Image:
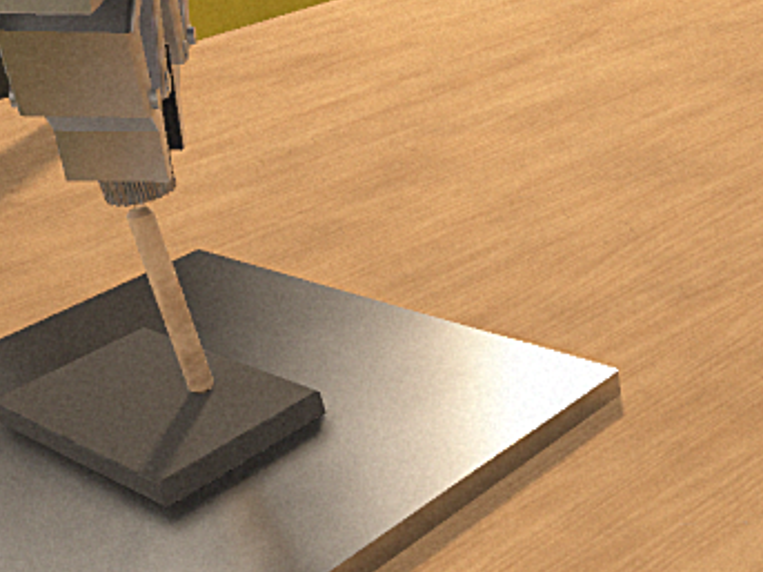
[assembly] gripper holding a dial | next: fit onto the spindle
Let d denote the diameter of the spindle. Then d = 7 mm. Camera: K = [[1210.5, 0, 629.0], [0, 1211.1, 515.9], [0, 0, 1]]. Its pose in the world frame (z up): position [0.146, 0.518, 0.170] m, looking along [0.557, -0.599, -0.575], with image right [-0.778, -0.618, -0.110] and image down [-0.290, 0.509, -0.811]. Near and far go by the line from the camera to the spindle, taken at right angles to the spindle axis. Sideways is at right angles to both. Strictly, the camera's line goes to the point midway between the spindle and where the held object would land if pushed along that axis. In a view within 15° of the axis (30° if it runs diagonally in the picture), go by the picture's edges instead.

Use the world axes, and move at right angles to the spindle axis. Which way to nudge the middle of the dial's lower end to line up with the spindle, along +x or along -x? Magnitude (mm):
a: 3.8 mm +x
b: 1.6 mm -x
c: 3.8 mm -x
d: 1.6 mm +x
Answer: d
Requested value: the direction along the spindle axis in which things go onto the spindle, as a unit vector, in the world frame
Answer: [0.00, 0.00, -1.00]
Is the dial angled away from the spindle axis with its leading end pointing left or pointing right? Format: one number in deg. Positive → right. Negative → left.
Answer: +1
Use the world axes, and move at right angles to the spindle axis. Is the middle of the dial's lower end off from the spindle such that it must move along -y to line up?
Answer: No
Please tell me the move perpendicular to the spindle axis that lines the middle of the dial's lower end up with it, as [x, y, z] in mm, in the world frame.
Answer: [1.6, 1.7, 0.0]
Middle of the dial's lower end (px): [141, 191]
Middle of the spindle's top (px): [138, 208]
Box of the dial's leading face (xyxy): [108, 178, 174, 205]
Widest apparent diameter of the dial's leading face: 68 px
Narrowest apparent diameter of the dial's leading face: 23 px
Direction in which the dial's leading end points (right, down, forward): [0.10, 0.78, 0.62]
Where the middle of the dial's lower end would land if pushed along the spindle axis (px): [147, 207]
